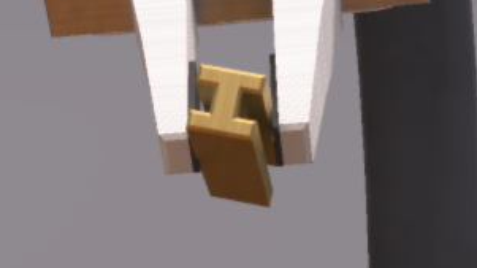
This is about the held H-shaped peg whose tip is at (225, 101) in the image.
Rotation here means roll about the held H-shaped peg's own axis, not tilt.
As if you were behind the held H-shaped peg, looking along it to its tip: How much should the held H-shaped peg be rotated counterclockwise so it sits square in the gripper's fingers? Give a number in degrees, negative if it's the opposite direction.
-15.7
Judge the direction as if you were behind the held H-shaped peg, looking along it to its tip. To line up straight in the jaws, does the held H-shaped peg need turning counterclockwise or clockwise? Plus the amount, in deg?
Clockwise, 15.7°
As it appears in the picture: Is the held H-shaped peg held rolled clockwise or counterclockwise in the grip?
Clockwise
